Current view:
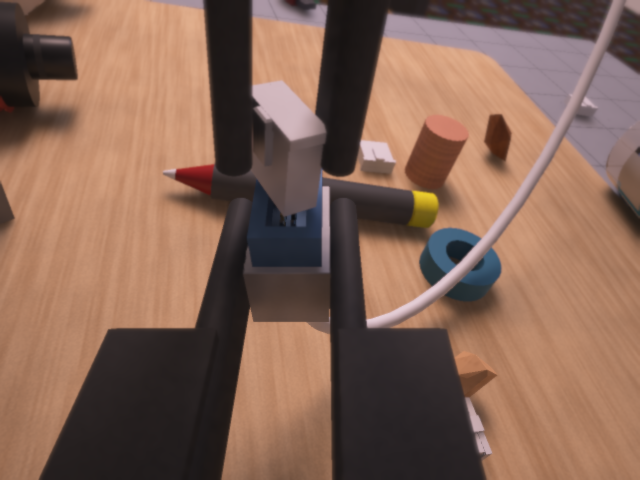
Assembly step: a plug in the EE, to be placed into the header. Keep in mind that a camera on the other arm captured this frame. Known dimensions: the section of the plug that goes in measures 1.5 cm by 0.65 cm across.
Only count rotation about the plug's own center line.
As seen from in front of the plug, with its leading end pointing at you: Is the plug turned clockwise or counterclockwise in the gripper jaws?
clockwise

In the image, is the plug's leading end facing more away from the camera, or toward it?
away

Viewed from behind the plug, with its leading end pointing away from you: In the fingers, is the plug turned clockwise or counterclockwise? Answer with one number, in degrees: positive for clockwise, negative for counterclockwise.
-23

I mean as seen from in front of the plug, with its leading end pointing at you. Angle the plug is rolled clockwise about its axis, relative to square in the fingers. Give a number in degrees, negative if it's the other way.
23
